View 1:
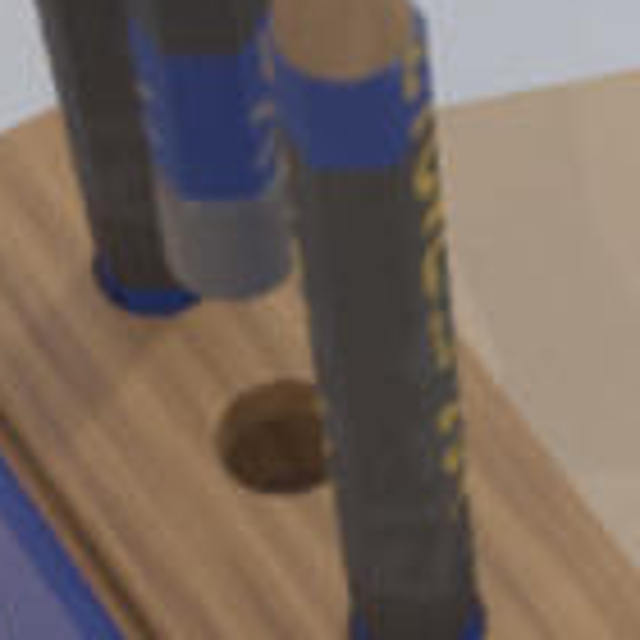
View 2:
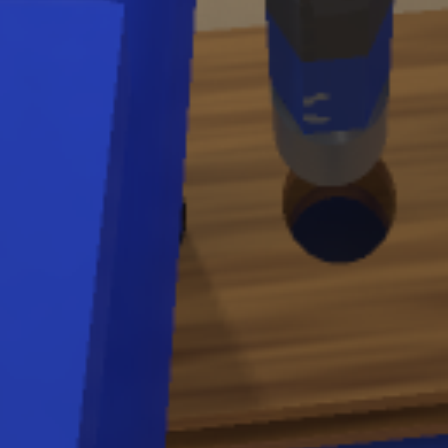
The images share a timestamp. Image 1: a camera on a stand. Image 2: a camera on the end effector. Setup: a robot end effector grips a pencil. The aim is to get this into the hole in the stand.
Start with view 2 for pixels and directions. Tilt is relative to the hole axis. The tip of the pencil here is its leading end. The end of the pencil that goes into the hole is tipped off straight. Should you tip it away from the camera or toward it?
away
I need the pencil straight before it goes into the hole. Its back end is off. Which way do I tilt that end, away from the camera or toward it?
Toward the camera.
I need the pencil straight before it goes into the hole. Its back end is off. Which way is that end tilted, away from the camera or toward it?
Away from the camera.
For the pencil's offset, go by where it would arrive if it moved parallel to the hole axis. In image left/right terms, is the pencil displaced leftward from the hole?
Yes
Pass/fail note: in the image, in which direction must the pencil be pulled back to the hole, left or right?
Right
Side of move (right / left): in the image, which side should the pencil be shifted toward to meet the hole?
Right
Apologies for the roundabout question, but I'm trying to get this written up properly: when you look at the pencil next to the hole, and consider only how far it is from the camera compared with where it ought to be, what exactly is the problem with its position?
It's too close to the camera
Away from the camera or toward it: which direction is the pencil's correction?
Away from the camera.
